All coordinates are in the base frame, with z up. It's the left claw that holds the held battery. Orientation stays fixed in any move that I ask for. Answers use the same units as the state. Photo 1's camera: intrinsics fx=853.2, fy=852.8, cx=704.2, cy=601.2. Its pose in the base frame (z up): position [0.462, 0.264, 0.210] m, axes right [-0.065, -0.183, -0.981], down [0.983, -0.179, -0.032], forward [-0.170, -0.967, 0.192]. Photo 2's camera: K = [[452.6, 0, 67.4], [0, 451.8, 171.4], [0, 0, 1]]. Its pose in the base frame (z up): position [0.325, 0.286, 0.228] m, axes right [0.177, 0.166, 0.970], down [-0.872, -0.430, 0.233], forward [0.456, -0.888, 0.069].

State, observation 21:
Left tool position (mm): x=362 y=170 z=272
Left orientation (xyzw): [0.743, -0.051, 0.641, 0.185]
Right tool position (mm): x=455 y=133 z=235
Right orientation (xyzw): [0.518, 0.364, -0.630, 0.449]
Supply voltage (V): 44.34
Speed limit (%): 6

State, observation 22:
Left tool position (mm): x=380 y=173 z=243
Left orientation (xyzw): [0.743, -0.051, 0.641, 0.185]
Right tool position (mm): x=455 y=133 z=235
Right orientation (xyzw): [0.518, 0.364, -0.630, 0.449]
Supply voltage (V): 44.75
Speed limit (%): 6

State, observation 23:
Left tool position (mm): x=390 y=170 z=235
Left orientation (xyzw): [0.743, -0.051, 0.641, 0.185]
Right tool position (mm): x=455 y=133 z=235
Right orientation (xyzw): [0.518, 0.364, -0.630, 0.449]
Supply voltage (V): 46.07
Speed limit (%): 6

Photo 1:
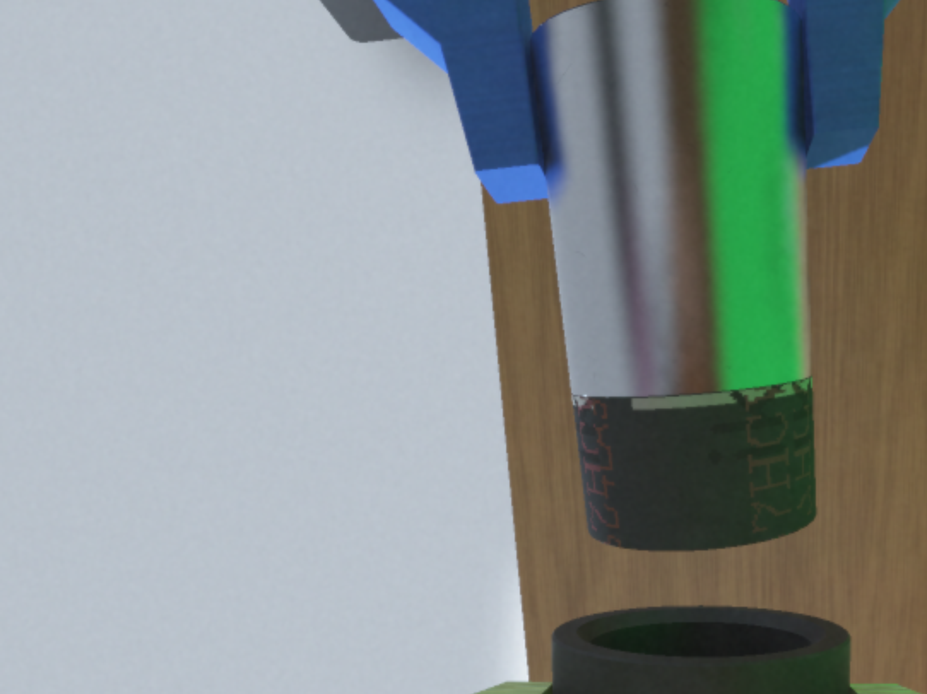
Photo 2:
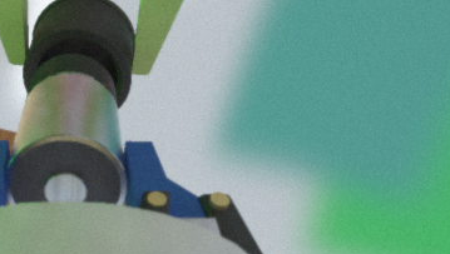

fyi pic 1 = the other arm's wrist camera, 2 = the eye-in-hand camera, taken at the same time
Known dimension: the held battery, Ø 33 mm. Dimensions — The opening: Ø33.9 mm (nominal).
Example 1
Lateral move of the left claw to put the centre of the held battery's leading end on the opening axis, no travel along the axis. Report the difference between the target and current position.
x=-1 y=-3 z=1
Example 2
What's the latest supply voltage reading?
46.07 V
